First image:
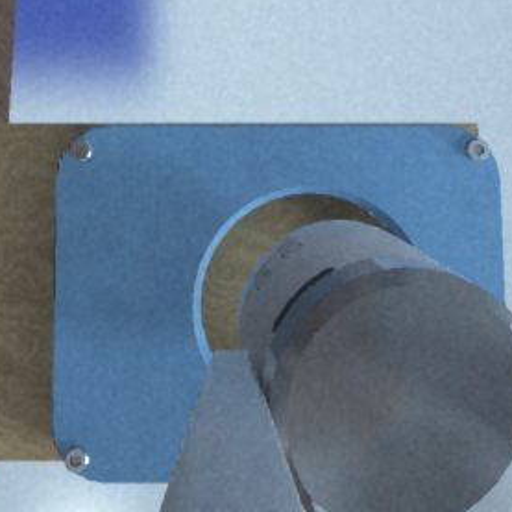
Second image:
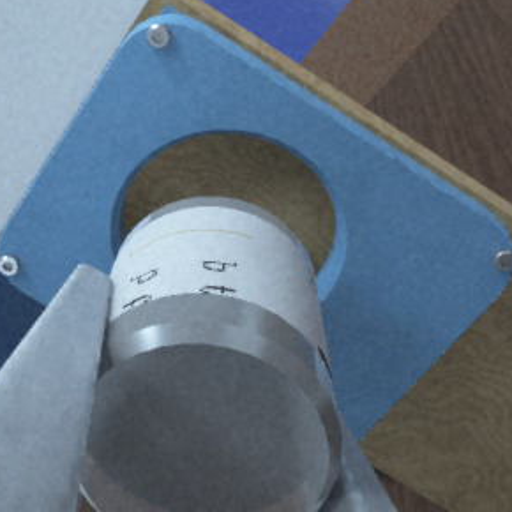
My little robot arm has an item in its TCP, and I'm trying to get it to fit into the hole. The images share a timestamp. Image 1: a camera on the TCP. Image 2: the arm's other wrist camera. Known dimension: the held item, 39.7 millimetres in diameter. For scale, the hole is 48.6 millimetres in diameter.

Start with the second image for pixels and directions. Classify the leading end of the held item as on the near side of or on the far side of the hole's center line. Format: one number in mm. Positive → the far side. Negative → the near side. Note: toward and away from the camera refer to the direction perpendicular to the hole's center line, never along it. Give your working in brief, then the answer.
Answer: The second image: leading end at [213, 284], hole at [227, 239]
The first image: leading end at [337, 321], hole at [312, 307]
Let g be the gap along the axis, d the offset away from the second image's camera, and s the offset to the right in the second image
s ≈ -2.1 mm
In the second image it looks 8.8 mm out along the axis: 0.51 g + 0.86 d + 0.01 s = 8.8
In the first image it looks 4.8 mm out along the axis: 0.3 g - 0.94 d - 0.16 s = 4.8
Solving: g = 16.5 mm, d = 0.5 mm
=> 0.5
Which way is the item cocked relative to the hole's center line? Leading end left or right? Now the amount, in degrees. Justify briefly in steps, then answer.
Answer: Leading end at [213, 284]
30 mm back along its center line: [204, 389]
If it were straight, that would be at [202, 396]
The difference has a component of 1.2 px right
At about 6.4 px/mm, that's 1.2 / 6.4 = 0.2 mm
Its rear end leans asin(0.2 / 30) = 0° that way
=> 0°
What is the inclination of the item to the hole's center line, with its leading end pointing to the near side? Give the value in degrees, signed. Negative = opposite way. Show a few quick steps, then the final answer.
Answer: If it were straight, the item would be seen about 34° from end-on
It's seen about 32° from end-on
Its rear end leans 34 - 32 = 2° to the near side, so its leading end points to the far side
=> -2
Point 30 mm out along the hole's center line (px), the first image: [346, 349]
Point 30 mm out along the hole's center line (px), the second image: [220, 327]
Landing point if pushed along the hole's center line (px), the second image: [217, 240]
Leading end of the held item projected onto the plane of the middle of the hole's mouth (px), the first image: [319, 300]
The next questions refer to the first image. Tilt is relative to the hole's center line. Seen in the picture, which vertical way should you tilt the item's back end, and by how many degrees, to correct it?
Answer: Up, 2°
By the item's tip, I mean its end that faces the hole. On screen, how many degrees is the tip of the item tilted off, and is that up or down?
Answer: 2°, up
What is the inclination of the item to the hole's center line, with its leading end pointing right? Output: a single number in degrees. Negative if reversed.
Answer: -1
